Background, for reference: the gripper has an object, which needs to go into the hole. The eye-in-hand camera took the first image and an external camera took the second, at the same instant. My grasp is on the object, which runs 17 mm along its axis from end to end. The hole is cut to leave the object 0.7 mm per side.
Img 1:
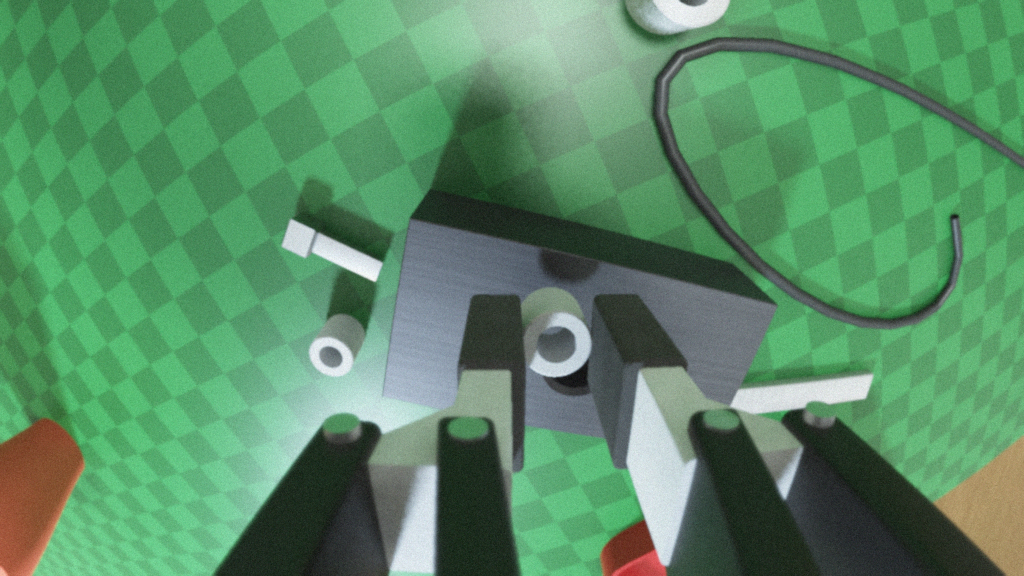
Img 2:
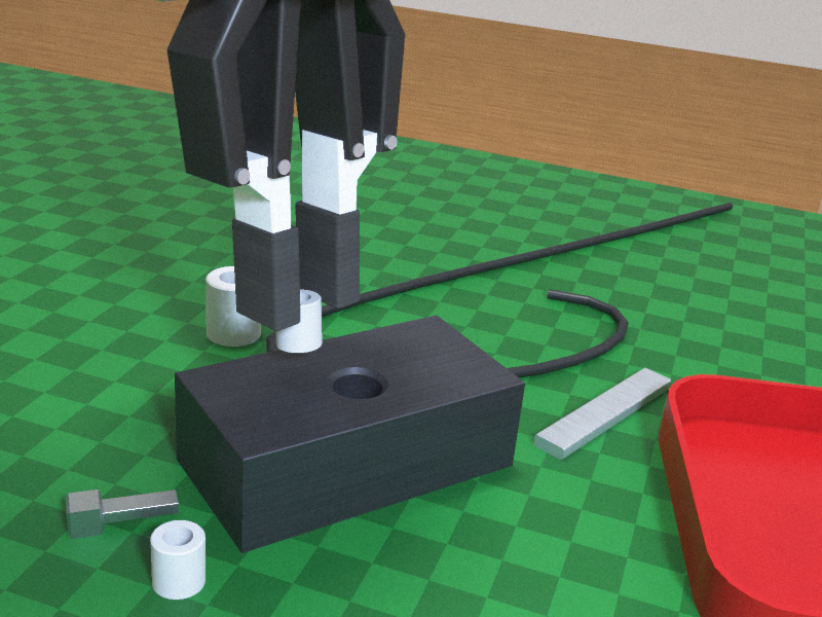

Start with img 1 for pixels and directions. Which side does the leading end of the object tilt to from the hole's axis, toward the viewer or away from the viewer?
away
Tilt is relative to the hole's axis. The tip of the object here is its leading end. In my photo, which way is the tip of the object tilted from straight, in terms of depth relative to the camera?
Away from the camera
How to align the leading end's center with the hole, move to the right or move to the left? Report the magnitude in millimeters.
4.7 mm right
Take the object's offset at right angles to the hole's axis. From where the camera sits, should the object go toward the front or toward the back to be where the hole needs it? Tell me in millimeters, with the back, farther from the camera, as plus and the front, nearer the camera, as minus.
+21.6 mm
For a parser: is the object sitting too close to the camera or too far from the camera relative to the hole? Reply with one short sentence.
It is too close to the camera.
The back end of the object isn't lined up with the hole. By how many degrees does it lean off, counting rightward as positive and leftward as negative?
+2°
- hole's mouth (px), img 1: [577, 366]
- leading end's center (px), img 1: [549, 317]
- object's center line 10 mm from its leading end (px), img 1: [553, 333]
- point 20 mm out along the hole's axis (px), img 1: [587, 408]
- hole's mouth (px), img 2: [357, 382]
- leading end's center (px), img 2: [299, 343]
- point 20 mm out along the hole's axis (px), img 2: [361, 330]
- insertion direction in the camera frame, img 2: [-0.08, 0.89, 0.44]
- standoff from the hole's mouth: 9.5 mm
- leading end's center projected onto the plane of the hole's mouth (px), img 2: [298, 367]
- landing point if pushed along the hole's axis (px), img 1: [546, 301]
